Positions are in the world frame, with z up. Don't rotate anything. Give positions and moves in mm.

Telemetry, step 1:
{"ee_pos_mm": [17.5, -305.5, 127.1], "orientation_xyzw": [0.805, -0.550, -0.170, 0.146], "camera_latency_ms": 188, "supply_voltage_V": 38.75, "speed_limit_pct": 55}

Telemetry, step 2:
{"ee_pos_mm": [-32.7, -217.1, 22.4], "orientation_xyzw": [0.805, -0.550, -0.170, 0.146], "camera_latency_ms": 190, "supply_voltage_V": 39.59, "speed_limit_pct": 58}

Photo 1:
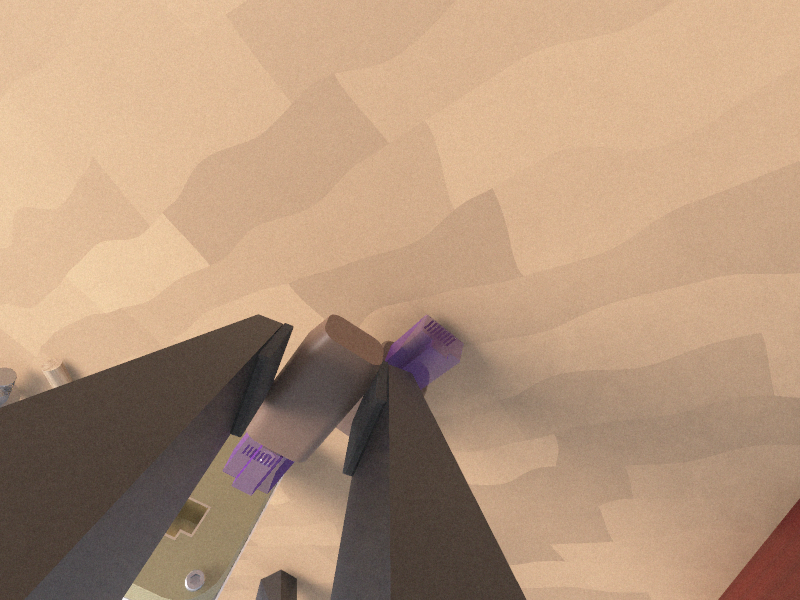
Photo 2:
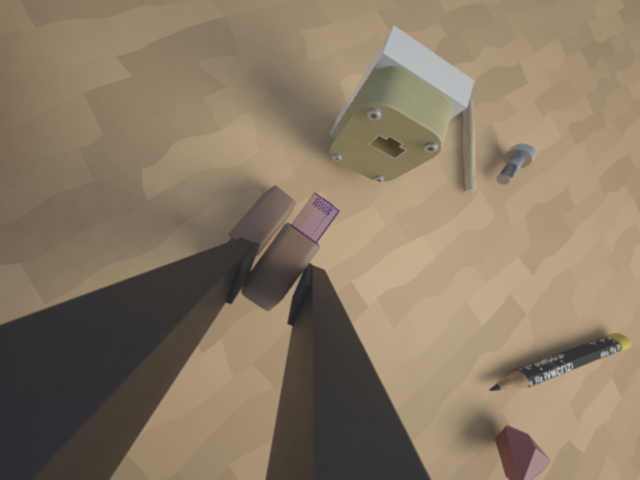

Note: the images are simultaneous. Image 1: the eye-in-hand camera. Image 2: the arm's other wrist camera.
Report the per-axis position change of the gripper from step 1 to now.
[-50.2, 88.4, -104.7]
